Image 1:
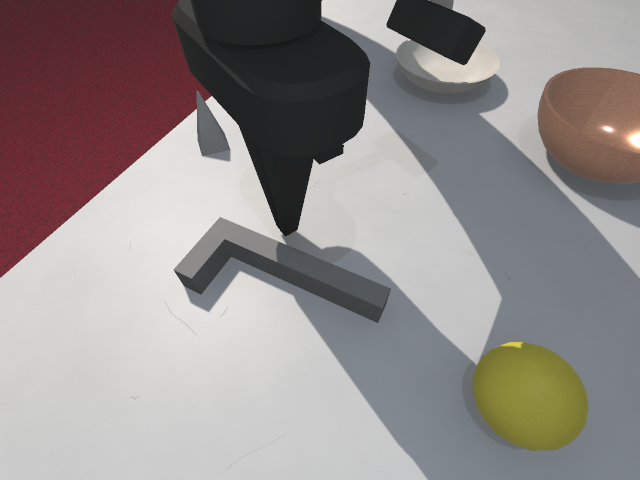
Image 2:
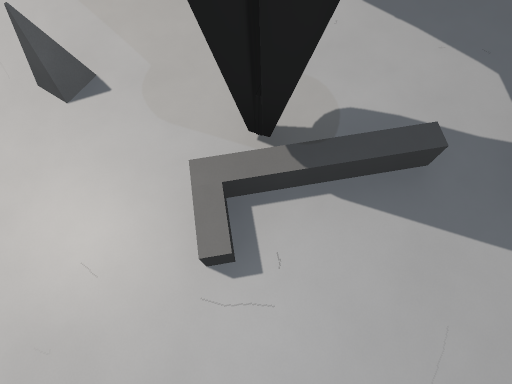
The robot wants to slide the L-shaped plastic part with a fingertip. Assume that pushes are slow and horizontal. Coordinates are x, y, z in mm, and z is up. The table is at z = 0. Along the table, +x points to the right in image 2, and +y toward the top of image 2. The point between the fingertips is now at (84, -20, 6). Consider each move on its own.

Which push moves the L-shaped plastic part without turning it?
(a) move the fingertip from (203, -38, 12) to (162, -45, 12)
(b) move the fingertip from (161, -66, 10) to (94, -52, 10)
(a)

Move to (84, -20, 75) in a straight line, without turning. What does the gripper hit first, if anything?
Nothing

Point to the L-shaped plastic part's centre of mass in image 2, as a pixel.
(295, 175)

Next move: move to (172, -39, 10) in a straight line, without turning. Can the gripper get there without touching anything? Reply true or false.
false

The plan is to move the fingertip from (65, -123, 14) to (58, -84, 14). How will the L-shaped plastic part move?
It slides, and turns clockwise by about 15° (seen from above).
